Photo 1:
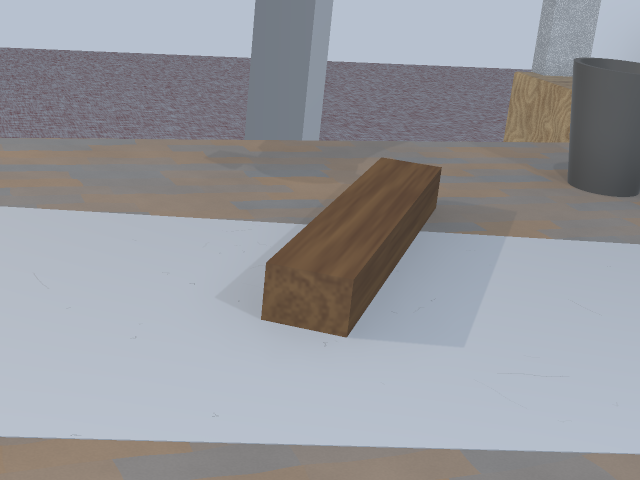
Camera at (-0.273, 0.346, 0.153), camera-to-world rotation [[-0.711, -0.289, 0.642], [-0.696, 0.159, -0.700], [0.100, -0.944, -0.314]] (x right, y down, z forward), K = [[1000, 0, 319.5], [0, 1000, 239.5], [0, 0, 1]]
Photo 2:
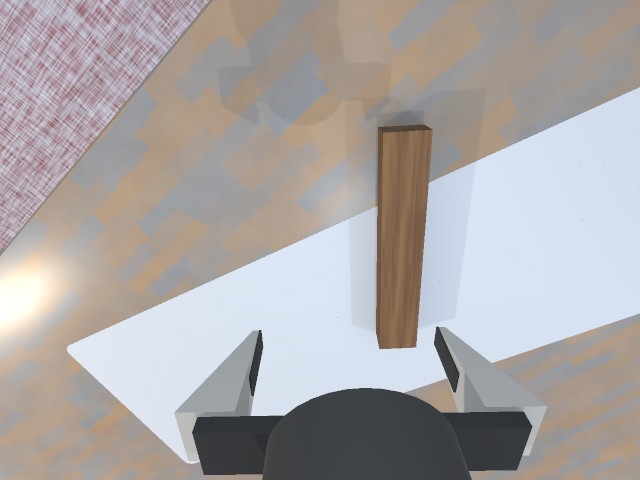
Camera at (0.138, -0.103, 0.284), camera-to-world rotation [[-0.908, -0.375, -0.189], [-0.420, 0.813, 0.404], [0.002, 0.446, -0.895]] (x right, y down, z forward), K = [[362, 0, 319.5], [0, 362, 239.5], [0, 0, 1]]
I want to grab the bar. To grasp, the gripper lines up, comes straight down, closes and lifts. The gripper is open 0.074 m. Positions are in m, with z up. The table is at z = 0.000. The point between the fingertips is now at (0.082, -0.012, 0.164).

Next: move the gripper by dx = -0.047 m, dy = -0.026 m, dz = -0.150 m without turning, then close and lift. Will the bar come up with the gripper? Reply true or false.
true
